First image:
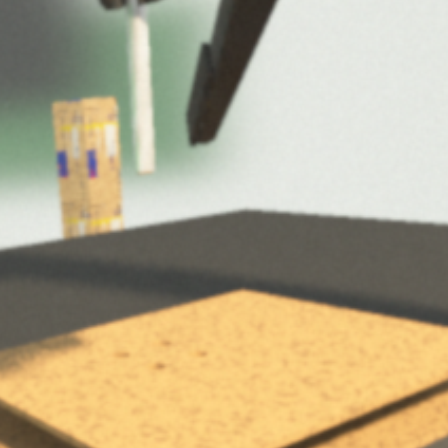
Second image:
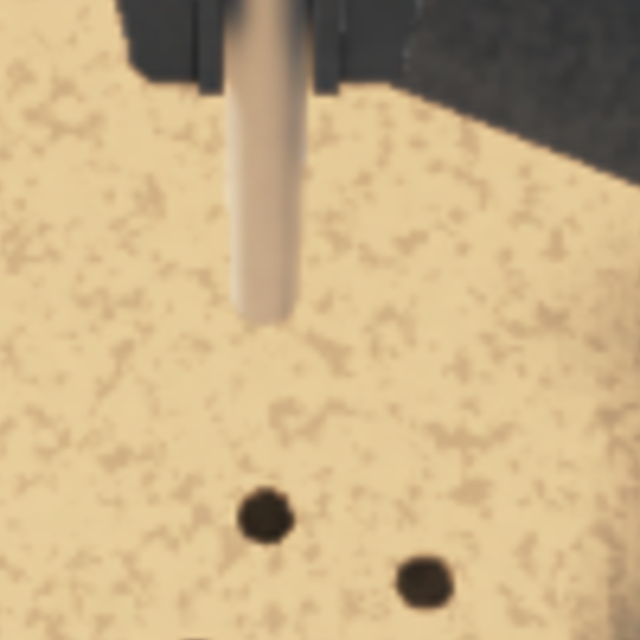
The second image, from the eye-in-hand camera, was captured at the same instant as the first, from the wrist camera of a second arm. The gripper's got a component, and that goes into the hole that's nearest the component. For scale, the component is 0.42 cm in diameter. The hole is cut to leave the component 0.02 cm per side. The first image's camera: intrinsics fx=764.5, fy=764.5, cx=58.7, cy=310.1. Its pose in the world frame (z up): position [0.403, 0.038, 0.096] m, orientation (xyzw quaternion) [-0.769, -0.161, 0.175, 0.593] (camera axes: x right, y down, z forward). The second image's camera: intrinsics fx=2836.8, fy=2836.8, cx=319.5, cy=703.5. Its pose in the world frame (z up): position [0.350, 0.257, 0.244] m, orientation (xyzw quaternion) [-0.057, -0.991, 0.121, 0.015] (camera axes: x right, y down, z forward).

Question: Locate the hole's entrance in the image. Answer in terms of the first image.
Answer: (155, 366)
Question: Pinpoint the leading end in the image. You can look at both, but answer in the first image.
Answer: (145, 173)
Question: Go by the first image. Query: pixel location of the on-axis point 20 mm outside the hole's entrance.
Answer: (150, 280)
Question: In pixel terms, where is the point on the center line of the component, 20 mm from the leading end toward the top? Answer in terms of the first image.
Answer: (139, 75)
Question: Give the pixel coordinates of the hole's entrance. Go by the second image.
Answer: (266, 516)
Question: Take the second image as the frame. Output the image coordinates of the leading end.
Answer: (265, 295)
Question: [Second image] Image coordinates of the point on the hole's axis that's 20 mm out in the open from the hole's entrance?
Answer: (265, 426)
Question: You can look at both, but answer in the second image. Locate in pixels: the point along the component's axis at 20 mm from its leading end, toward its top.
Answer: (266, 153)
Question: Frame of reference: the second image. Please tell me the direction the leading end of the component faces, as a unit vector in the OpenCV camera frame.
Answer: [-0.02, 0.24, 0.97]
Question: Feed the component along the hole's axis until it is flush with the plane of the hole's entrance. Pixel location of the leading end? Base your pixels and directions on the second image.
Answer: (267, 515)
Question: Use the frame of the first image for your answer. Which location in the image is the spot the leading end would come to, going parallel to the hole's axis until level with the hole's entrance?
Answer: (154, 366)
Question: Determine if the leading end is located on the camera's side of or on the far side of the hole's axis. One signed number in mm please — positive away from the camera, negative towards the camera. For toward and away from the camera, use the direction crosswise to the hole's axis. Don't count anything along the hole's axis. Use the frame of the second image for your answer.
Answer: 0.0
